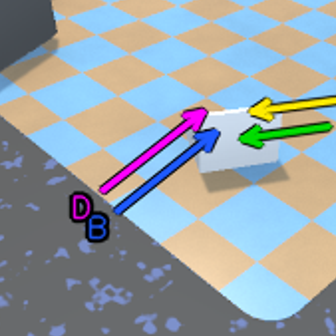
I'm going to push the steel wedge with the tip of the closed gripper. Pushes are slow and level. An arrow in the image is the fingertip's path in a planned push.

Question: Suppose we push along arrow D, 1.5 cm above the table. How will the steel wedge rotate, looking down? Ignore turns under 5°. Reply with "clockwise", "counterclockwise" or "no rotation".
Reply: clockwise
